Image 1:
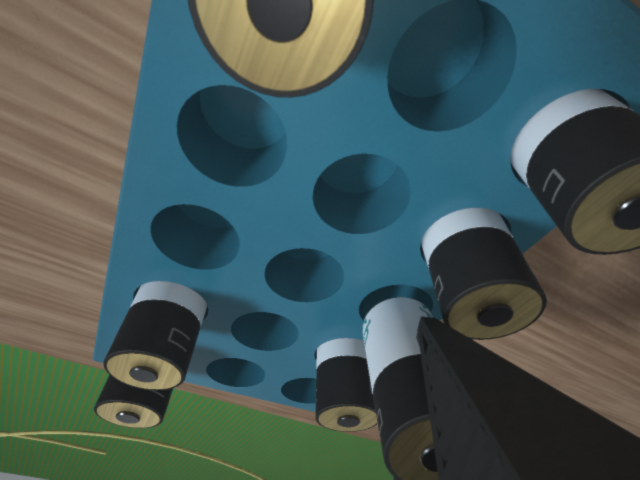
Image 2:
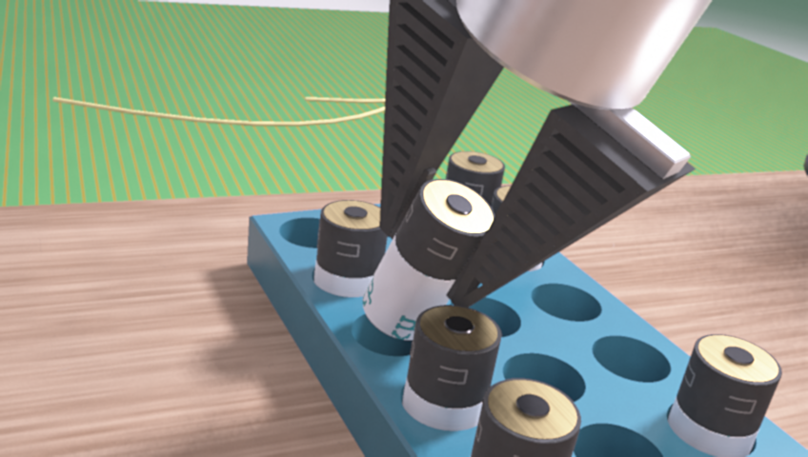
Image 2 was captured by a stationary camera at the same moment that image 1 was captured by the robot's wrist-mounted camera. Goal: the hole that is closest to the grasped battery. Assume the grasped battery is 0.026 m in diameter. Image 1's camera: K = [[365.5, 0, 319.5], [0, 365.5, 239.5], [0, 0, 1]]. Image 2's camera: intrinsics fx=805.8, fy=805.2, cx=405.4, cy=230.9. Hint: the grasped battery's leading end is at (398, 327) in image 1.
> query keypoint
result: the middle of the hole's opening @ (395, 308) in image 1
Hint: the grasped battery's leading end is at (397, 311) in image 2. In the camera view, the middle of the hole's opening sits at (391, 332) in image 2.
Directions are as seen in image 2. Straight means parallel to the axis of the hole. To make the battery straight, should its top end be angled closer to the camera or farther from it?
It should be angled farther from the camera.
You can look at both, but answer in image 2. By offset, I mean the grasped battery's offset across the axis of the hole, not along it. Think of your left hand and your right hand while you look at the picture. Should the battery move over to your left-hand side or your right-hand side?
It should move over to the left-hand side.
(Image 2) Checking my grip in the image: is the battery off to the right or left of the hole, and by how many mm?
Right, 1 mm
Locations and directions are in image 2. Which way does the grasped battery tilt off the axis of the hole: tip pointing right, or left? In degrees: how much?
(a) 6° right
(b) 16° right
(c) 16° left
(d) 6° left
c
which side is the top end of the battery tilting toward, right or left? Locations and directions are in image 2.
right
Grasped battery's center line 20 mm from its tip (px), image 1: (410, 366)
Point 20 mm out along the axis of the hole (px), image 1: (403, 355)
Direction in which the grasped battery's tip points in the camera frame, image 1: [0.00, -0.38, 0.92]
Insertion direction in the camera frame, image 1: [0.01, -0.67, 0.74]
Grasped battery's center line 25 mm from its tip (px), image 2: (426, 261)
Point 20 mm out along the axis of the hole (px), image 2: (398, 283)
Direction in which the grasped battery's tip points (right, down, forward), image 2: [-0.39, 0.71, 0.59]
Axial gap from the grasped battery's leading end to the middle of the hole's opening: 9 mm
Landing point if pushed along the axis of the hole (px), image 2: (394, 332)
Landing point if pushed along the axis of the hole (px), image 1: (394, 307)
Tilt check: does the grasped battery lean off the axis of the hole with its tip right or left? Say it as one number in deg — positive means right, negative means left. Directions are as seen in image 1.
-5
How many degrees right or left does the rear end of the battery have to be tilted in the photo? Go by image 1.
5° left.
